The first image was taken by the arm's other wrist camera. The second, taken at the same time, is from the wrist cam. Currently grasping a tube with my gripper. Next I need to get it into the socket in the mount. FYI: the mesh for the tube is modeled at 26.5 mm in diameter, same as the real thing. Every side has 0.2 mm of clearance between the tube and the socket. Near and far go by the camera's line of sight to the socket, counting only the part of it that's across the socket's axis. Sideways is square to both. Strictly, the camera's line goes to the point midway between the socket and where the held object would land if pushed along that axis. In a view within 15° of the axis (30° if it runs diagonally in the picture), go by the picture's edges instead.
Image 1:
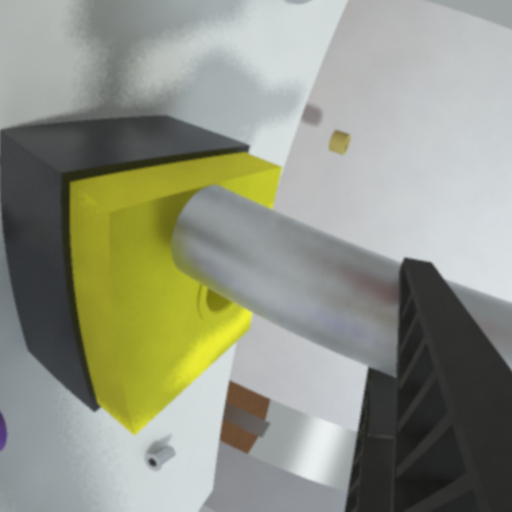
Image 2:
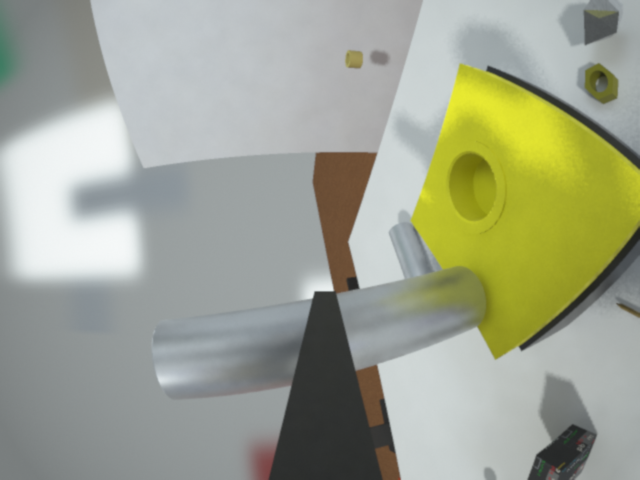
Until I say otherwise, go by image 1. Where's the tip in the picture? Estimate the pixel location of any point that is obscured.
(203, 230)

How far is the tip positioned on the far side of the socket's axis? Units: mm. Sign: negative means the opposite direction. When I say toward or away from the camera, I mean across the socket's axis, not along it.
-42.2

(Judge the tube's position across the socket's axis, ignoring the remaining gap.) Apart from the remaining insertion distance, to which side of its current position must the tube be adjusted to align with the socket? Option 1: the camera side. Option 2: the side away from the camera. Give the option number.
2

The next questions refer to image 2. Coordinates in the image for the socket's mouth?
(469, 187)

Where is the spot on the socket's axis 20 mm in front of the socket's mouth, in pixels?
(430, 189)

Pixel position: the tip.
(462, 298)

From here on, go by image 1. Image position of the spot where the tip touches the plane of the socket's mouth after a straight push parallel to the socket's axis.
(188, 221)

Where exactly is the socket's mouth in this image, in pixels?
(228, 281)

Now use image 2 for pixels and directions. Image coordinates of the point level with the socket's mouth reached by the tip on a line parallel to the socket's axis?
(473, 294)

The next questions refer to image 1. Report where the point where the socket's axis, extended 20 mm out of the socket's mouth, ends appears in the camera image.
(272, 304)

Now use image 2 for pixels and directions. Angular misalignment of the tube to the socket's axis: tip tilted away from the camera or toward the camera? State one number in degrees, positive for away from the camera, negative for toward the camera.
0

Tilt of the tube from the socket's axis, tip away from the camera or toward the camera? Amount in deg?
0 deg
